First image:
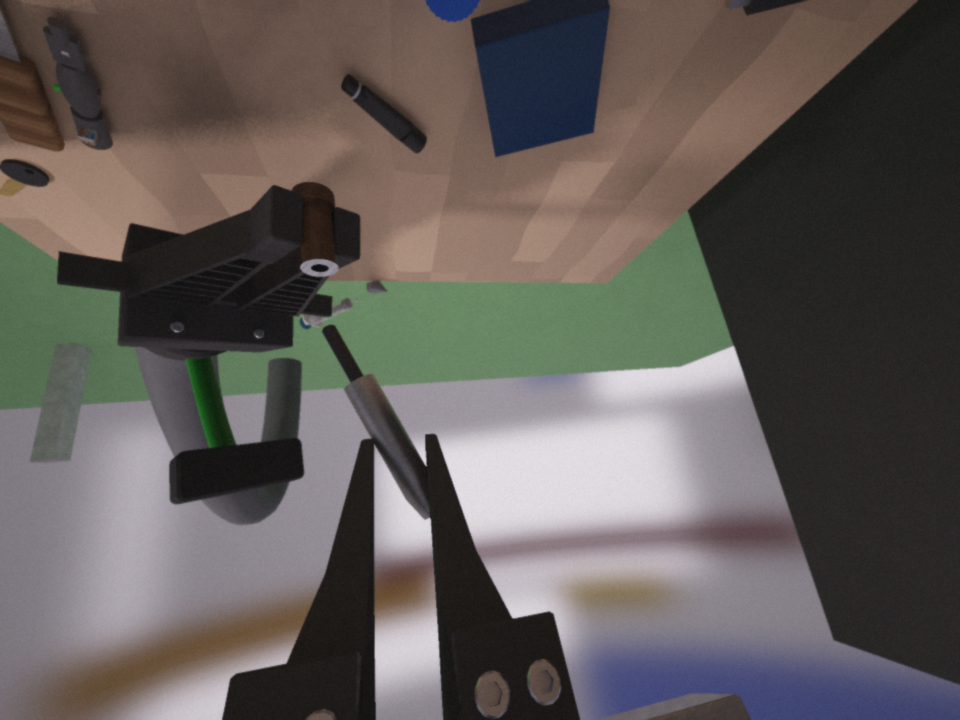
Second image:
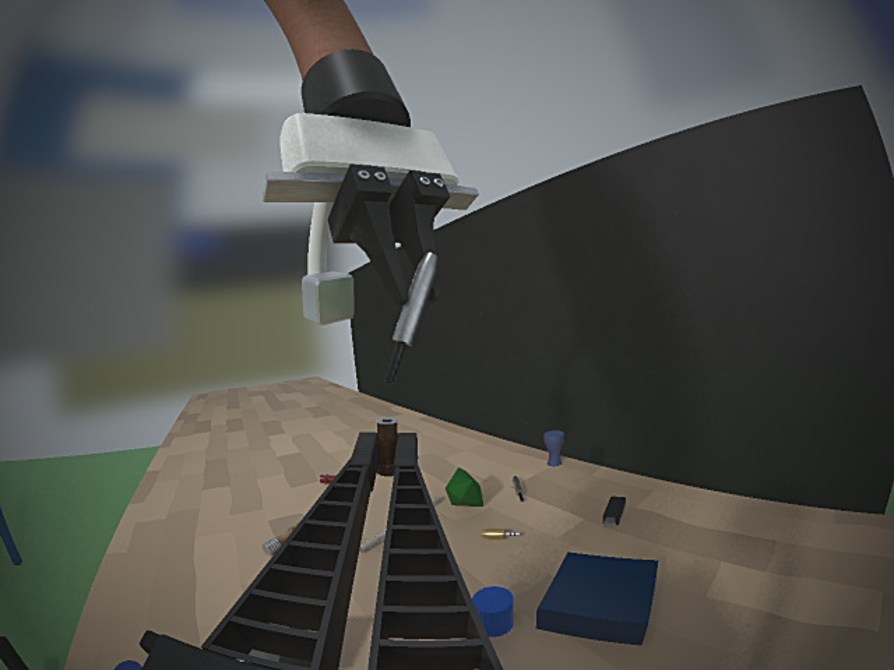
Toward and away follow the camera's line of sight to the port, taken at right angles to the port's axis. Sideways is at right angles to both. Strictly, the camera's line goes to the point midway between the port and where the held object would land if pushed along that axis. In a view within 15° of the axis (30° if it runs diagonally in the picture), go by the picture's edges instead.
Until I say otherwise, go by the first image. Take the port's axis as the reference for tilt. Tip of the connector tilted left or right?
Left
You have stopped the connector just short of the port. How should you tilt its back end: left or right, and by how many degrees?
Left, 22°
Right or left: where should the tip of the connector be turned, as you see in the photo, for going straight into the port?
right
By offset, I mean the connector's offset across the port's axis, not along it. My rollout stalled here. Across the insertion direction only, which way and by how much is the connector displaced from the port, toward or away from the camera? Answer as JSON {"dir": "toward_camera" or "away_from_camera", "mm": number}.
{"dir": "away_from_camera", "mm": 2.0}
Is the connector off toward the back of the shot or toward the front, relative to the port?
Toward the back
